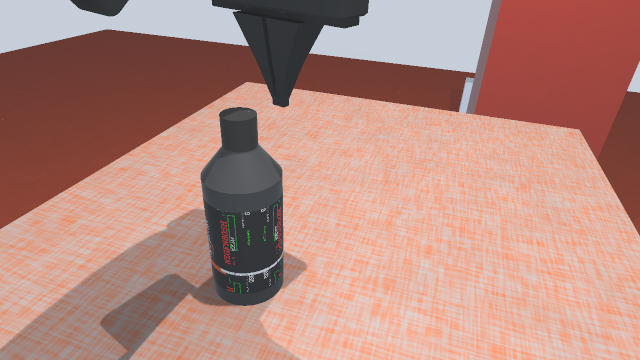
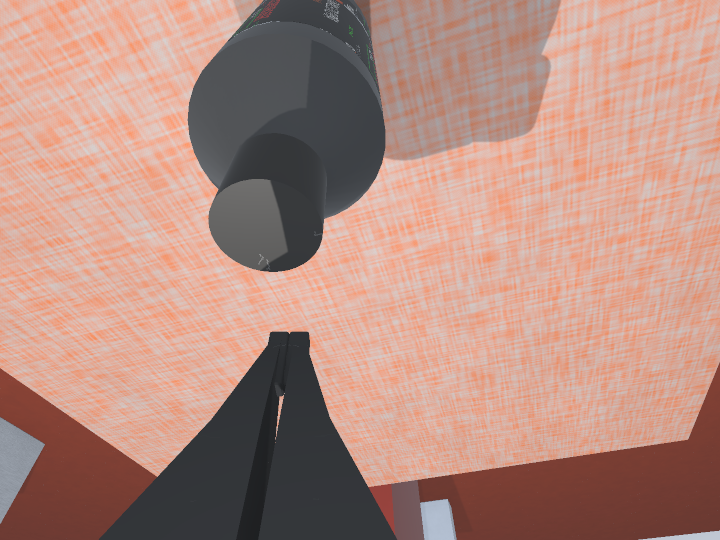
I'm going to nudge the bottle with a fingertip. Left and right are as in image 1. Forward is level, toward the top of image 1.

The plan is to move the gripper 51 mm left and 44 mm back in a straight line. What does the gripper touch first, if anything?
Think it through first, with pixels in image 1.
Path of the gripper's tip: (280, 105) to (208, 123)
Height above the table: 162 mm to 162 mm
After 31 mm, a finger hits the bottle at (250, 108).
Answer: The bottle
